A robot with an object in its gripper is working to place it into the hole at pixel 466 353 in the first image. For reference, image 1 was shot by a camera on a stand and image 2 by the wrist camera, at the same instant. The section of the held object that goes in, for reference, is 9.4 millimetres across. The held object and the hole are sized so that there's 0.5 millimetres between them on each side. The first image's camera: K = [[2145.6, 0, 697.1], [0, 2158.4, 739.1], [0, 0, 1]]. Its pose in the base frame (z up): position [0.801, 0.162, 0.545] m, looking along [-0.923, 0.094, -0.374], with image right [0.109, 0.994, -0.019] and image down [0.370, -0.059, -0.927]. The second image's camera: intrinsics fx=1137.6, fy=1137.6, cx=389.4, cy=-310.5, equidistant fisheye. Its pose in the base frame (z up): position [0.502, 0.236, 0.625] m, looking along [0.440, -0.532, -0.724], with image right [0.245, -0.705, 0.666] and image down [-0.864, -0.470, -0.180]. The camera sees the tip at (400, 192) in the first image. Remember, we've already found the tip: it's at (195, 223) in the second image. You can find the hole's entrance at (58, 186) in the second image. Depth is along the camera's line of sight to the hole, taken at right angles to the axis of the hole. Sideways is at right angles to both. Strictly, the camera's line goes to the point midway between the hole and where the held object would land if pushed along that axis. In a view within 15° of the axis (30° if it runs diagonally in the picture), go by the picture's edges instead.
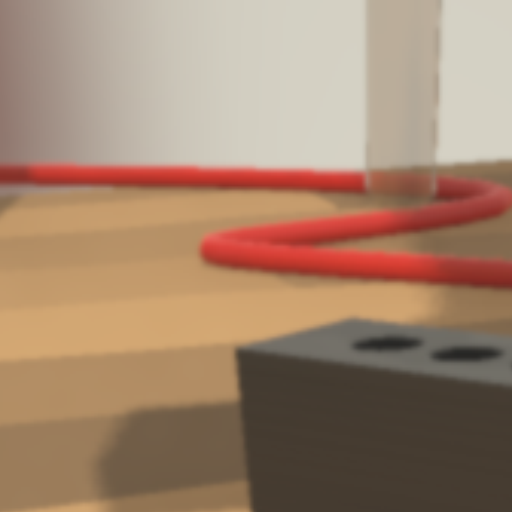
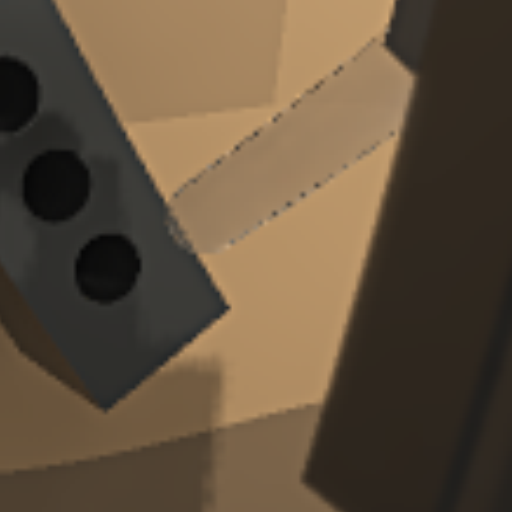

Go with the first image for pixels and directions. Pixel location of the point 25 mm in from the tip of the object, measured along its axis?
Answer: (403, 39)
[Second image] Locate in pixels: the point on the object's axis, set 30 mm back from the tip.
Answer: (344, 117)
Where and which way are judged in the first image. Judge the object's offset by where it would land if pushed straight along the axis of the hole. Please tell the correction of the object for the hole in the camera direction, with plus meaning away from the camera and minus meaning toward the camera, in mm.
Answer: +1.4 mm
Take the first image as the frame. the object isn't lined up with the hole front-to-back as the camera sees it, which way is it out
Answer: forward, toward the camera
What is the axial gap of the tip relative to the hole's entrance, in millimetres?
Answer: 22.8 mm
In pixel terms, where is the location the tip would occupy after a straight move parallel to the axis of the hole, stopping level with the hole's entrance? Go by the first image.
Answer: (412, 358)
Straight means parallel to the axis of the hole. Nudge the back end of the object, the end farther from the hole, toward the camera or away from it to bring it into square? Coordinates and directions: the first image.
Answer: Away from it
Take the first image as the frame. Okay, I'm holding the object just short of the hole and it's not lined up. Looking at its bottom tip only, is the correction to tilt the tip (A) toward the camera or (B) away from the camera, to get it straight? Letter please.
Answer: A
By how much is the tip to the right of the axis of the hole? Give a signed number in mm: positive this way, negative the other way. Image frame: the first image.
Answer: -7.7
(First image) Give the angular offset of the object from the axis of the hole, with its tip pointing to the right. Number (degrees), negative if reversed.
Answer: -4
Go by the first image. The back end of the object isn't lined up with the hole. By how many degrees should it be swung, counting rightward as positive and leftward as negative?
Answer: -4°
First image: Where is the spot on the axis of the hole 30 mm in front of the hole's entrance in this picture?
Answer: (453, 135)
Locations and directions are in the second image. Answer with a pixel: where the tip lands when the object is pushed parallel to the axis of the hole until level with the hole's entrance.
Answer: (108, 190)
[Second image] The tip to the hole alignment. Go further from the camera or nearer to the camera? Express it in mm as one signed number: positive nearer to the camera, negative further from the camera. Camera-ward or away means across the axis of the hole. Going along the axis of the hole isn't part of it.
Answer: +7.5
